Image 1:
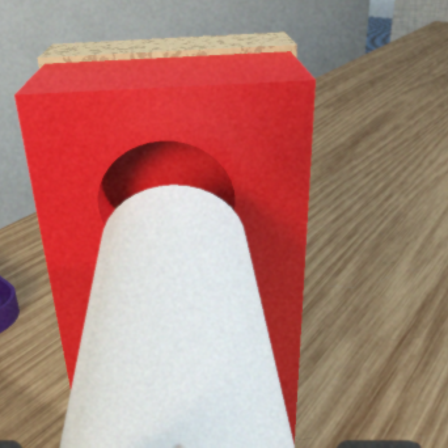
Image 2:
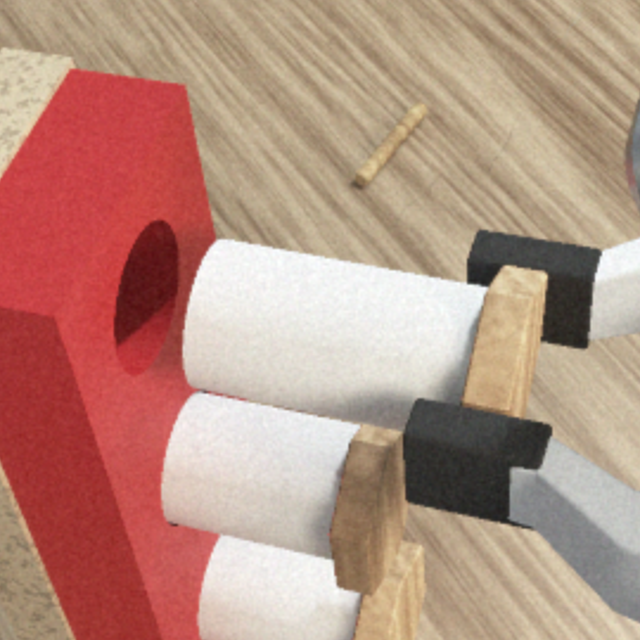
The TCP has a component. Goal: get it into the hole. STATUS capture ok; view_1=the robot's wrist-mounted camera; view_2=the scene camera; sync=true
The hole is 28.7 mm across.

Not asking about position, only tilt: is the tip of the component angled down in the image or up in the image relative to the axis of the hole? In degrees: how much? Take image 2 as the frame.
0°
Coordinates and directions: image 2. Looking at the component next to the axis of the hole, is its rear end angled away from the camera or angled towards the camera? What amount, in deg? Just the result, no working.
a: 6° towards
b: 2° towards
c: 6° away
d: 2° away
d
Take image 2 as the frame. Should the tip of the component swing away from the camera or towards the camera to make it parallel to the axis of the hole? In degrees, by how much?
2° away
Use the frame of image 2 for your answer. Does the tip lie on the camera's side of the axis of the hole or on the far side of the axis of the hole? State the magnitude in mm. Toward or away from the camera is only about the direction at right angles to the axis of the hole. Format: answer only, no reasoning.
3.3 mm to the far side
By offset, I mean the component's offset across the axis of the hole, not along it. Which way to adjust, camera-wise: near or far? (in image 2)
Near.
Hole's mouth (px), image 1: [166, 203]
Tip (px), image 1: [173, 247]
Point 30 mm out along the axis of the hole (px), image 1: [161, 305]
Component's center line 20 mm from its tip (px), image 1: [175, 329]
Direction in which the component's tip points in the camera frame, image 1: [-0.02, -0.42, 0.91]
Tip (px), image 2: [210, 313]
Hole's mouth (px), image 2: [148, 297]
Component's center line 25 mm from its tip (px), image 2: [343, 340]
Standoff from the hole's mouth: 11.1 mm
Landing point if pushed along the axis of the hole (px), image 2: [154, 303]
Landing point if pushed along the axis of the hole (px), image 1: [174, 215]
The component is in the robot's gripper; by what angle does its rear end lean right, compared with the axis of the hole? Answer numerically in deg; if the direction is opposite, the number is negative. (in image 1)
1
